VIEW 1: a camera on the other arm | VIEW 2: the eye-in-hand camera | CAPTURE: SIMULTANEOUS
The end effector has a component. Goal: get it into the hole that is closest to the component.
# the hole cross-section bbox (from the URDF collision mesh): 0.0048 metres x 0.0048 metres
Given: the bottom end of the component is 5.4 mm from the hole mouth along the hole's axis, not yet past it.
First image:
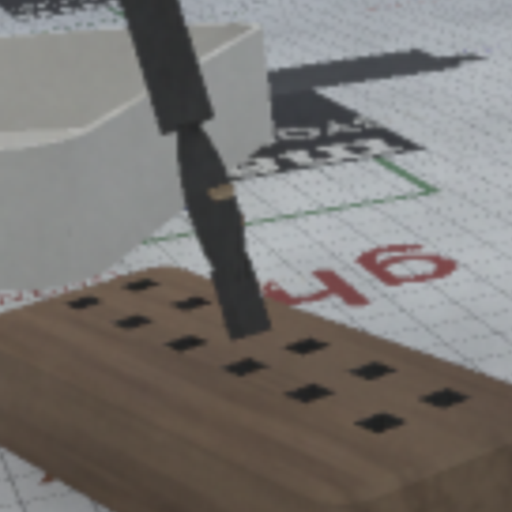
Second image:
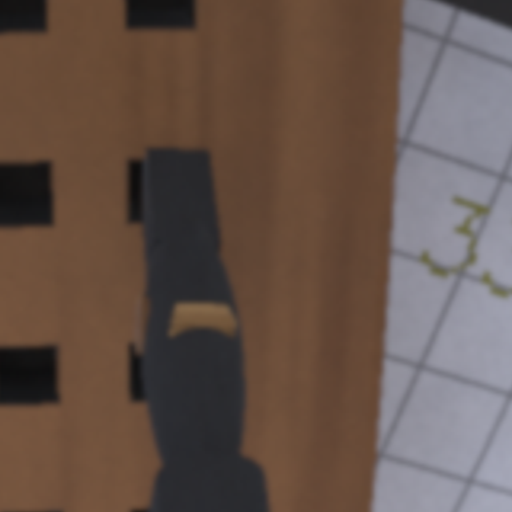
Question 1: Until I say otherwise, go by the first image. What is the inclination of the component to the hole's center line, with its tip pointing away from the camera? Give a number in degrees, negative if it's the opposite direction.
-18
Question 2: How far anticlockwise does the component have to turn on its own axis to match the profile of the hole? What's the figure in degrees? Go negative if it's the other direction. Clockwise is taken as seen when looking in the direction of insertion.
+5
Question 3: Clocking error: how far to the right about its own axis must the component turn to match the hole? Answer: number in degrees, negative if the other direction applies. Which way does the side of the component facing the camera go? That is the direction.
+5
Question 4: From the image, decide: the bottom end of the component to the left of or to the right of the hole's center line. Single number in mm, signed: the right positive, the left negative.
+1.3
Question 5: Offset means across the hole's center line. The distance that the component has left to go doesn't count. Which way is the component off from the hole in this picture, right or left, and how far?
Right, 1.3 mm
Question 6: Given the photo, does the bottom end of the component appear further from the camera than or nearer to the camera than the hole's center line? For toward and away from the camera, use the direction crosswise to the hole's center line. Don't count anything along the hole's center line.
Nearer
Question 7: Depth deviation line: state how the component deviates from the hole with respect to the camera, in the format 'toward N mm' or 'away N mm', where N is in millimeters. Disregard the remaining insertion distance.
toward 2.9 mm
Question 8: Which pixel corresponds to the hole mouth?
x=244, y=367
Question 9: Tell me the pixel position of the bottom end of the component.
x=251, y=335
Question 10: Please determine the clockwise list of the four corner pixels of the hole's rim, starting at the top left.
x=220, y=367, x=249, y=358, x=269, y=366, x=240, y=376
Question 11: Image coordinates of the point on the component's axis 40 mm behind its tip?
x=163, y=46
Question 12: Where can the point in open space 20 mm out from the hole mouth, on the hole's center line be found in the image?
x=229, y=223
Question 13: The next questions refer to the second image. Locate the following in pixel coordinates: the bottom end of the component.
x=174, y=171
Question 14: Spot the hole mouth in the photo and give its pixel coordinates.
x=161, y=190
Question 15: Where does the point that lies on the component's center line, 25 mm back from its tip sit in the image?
x=201, y=448
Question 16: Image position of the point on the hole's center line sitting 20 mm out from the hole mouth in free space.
x=186, y=295
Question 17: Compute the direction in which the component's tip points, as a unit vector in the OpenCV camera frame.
[-0.02, -0.77, 0.64]
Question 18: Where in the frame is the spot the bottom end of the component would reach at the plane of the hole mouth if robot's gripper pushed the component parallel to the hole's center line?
x=168, y=149
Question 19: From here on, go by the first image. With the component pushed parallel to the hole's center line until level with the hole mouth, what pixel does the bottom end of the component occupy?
x=255, y=373
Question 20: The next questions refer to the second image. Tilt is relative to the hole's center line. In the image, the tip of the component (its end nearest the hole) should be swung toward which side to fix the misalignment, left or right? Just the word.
left
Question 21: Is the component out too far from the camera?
No
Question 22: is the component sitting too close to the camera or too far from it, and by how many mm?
too close to the camera, 3.0 mm
